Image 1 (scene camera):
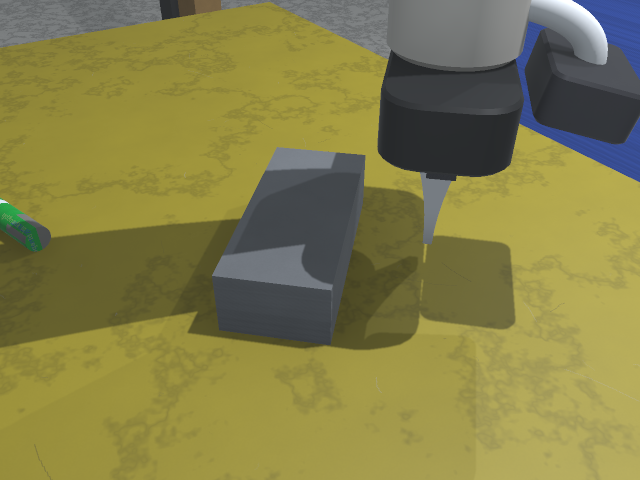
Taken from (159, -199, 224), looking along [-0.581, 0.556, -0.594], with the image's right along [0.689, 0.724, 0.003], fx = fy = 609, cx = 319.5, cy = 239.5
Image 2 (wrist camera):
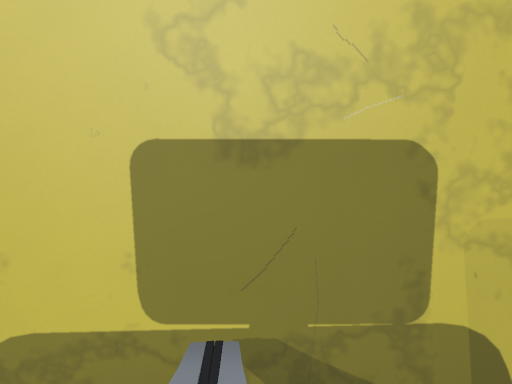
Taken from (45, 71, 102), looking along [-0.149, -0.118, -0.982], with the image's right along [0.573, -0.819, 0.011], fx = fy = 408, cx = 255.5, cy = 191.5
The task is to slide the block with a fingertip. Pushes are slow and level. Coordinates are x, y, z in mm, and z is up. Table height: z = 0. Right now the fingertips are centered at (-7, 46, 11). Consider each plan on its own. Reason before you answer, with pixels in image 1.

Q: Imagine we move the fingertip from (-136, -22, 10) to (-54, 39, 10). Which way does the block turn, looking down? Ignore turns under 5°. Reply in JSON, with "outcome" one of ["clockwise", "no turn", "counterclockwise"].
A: Center of mass: (300, 233)
Path: (204, 197) to (360, 213)
Looking along the push, its line passes 39 mm left of the center of mass.
Pushing on the left turns it clockwise.
Answer: {"outcome": "clockwise"}

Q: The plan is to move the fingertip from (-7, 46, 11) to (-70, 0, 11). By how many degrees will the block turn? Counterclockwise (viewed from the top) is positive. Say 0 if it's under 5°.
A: Center of mass: (300, 233)
Path: (427, 238) to (296, 224)
Looking along the push, its line passes 17 mm right of the center of mass.
Pushing on the right turns it counterclockwise.
Answer: 21

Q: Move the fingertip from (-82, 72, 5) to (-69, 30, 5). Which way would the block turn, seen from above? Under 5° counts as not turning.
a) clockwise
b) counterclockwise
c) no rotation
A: Center of mass: (300, 233)
Path: (363, 184) to (333, 215)
Looking along the push, its line passes 1 mm right of the center of mass.
That leaves almost no lever to turn it.
Answer: c

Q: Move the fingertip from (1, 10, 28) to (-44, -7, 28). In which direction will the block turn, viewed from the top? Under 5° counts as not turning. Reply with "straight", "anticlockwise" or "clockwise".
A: Center of mass: (300, 233)
Path: (399, 247) to (318, 224)
The line of the push goes through the center of mass.
That leaves almost no lever to turn it.
Answer: straight

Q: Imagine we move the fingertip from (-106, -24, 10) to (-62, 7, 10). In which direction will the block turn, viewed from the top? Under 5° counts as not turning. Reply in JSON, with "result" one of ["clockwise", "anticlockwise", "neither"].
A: Center of mass: (300, 233)
Path: (229, 218) to (314, 227)
Looking along the push, its line passes 18 mm left of the center of mass.
Pushing on the left turns it clockwise.
Answer: {"result": "clockwise"}

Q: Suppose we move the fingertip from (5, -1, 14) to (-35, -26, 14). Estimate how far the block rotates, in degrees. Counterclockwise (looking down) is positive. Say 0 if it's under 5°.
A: Center of mass: (300, 233)
Path: (390, 280) to (304, 266)
Looking along the push, its line passes 24 mm left of the center of mass.
Pushing on the left turns it clockwise.
Answer: -15

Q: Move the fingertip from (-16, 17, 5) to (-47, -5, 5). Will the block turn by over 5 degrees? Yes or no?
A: Center of mass: (300, 233)
Path: (381, 260) to (317, 253)
Looking along the push, its line passes 1 mm left of the center of mass.
That leaves almost no lever to turn it.
Answer: No

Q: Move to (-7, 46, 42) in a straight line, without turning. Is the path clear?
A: Path of the gripper's tip: (427, 238) to (433, 194)
Height above the table: 11 mm to 42 mm
Nothing is in the way.
Answer: Yes.
